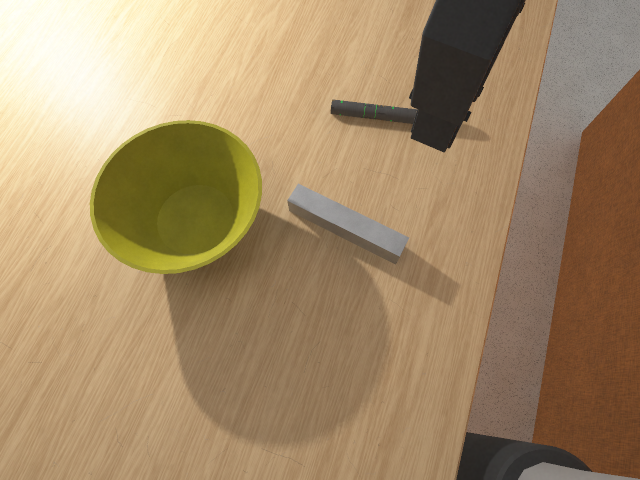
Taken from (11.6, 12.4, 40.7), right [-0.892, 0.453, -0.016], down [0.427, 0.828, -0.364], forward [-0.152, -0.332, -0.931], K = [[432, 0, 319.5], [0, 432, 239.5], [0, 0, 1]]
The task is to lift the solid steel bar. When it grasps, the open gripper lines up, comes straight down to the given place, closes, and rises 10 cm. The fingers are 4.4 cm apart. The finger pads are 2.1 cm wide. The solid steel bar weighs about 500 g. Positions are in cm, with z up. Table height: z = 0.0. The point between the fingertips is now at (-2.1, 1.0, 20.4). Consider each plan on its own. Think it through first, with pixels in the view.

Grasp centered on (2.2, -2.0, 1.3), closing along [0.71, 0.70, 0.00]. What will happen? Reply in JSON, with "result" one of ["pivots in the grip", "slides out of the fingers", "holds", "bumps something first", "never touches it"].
Open fingertips: (338, 244) and (351, 205)
Their height above the table: 1.3 cm
Way in: clear.
The fingers overlap it by 1.1 cm from their tips.
Width at the pads: 2.5 cm
Once gripped, the pads press on it head-on.
Weight: about 500 g
Center of mass: (346, 223), 0.1 cm horizontally from the middle of where it's gripped
The pads can hold that.
Answer: {"result": "holds"}

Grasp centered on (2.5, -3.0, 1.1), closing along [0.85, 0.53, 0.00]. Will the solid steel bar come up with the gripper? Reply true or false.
Open fingertips: (326, 235) and (348, 201)
Their height above the table: 1.1 cm
Way in: clear.
The fingers overlap it by 1.3 cm from their tips.
Width at the pads: 2.2 cm
Once gripped, the pads press on it head-on.
Weight: about 500 g
Center of mass: (346, 223), 1.1 cm horizontally from the middle of where it's gripped
The pads can hold that.
Answer: true

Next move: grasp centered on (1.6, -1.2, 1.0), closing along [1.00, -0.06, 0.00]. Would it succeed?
Open fingertips: (333, 237) and (373, 221)
Their height above the table: 1.0 cm
Way in: a finger hits the solid steel bar at (380, 225).
Answer: No

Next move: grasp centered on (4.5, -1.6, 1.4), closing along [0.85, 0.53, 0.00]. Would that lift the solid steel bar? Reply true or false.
Open fingertips: (314, 255) and (337, 219)
Their height above the table: 1.4 cm
Way in: a finger hits the solid steel bar at (332, 205).
Answer: false

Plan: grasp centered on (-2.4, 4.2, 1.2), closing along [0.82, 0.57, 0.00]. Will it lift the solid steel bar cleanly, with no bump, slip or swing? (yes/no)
Open fingertips: (408, 276) and (426, 238)
Their height above the table: 1.2 cm
Way in: clear.
Between the pads: nothing. They close 0.5 cm to the side of it.
Answer: no

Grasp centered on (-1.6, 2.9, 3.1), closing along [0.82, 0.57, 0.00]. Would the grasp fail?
Open fingertips: (396, 262) and (415, 223)
Their height above the table: 3.1 cm
Way in: clear.
Between the pads: nothing. They close 0.7 cm short of it.
Answer: Yes.
